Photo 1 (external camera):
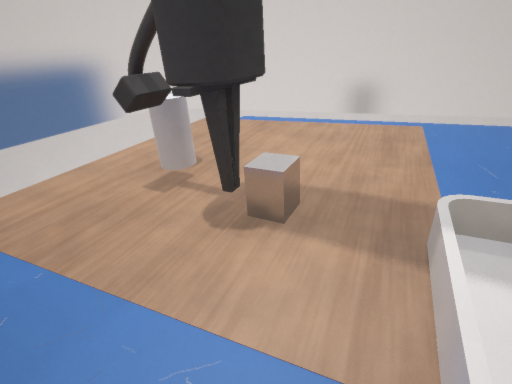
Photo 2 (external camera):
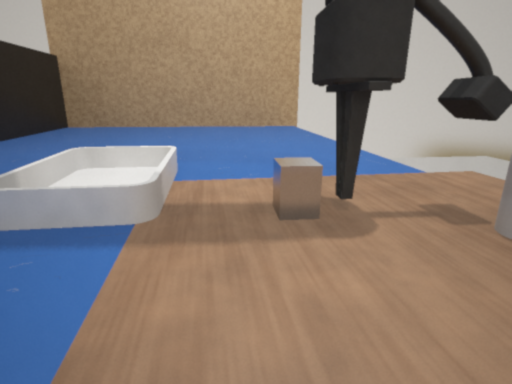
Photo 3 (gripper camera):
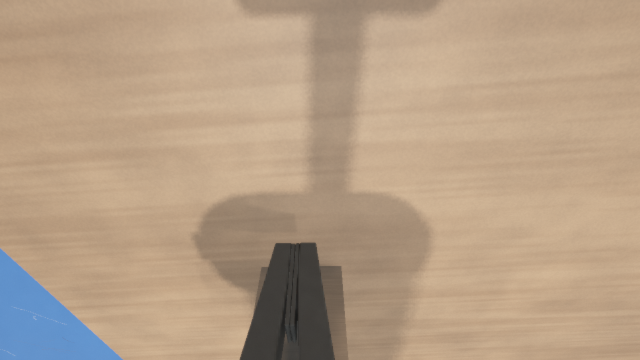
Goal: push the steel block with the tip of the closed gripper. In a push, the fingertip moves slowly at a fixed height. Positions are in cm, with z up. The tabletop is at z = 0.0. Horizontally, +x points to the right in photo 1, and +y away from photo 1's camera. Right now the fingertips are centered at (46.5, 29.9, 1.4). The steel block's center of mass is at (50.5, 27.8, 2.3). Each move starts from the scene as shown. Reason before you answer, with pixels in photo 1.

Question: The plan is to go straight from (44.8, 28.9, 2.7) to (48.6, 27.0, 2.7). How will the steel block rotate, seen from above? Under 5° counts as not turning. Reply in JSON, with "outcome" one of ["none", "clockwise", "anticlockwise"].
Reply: Center of mass: (273, 186)
Path: (210, 180) to (251, 187)
Looking along the push, its line passes 1.7 cm right of the center of mass.
Pushing on the right turns it counterclockwise.
Answer: {"outcome": "anticlockwise"}

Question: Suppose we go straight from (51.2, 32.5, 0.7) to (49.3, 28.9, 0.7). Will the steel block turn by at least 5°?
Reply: Center of mass: (273, 186)
Path: (278, 181) to (260, 198)
Looking along the push, its line passes 1.5 cm right of the center of mass.
Pushing on the right turns it counterclockwise.
Answer: Yes

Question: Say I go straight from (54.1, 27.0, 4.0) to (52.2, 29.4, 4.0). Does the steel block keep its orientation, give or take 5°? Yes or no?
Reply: Center of mass: (273, 186)
Path: (317, 169) to (291, 161)
Looking along the push, its line passes 2.3 cm right of the center of mass.
Pushing on the right turns it counterclockwise.
Answer: No

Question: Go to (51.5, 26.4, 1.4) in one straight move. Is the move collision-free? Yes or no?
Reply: Path of the gripper's tip: (231, 188) to (286, 203)
Height above the table: 1.4 cm to 1.4 cm
After 2.2 cm, a finger hits the steel block at (258, 156).
Answer: No

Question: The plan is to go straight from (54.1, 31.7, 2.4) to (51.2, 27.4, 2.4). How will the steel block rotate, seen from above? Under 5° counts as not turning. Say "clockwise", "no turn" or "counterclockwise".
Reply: Center of mass: (273, 186)
Path: (308, 167) to (282, 187)
Looking along the push, its line passes 0.8 cm left of the center of mass.
Pushing on the left turns it clockwise.
Answer: clockwise

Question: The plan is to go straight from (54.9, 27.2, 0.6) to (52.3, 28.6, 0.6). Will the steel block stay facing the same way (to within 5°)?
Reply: Center of mass: (273, 186)
Path: (324, 203) to (292, 198)
Looking along the push, its line passes 1.5 cm right of the center of mass.
Pushing on the right turns it counterclockwise.
Answer: No.
